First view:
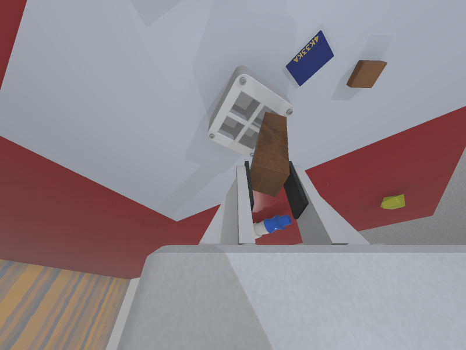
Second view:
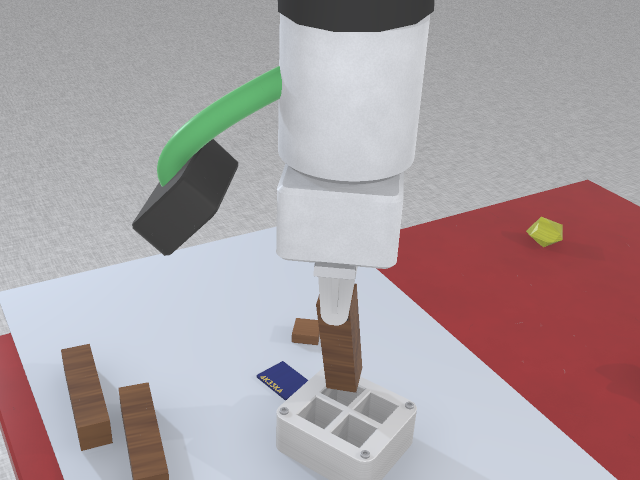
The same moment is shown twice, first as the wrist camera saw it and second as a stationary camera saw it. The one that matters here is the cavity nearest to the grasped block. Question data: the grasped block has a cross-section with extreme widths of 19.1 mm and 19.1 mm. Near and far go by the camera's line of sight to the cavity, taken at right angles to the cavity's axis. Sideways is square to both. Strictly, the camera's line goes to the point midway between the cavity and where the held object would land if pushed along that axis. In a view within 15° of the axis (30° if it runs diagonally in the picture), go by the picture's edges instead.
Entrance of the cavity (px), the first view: (266, 120)
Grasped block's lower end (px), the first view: (272, 124)
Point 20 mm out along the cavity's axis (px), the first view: (270, 131)
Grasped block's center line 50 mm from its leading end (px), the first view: (268, 153)
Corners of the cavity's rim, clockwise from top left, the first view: (264, 106), (281, 116), (267, 133), (251, 124)
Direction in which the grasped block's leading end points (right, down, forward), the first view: [0.25, -0.64, 0.73]
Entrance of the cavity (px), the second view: (342, 390)
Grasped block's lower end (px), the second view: (344, 378)
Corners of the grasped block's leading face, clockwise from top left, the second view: (333, 363), (362, 368), (356, 392), (326, 388)
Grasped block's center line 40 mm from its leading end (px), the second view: (340, 338)
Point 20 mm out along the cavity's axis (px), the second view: (344, 365)
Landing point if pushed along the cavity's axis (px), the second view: (344, 385)
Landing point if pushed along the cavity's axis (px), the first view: (270, 121)

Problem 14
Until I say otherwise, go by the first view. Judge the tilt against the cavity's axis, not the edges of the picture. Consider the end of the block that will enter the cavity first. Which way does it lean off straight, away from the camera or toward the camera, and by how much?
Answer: Away from the camera, 12°

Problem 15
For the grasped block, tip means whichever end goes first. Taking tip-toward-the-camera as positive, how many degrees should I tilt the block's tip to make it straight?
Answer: 12 degrees

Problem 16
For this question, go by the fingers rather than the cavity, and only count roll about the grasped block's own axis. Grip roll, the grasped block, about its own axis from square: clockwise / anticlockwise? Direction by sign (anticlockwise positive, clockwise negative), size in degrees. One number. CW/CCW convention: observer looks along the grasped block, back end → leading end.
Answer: -9

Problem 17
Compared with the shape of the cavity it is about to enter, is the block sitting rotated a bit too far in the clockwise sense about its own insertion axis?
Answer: No

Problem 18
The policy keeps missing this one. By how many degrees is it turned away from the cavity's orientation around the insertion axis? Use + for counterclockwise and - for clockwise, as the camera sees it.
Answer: 21°

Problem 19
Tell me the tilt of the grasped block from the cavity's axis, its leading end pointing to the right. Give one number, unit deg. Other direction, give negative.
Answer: 10

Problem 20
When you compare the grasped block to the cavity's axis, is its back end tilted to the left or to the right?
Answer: Left

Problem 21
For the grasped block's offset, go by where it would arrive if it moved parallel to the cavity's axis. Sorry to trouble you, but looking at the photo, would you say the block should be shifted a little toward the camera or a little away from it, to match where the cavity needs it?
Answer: toward

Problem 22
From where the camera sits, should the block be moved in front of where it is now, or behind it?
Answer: in front

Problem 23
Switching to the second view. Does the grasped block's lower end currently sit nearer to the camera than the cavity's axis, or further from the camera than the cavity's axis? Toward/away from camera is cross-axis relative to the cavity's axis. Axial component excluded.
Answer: Further

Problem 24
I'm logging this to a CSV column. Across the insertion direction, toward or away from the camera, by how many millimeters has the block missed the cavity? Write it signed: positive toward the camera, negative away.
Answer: -5
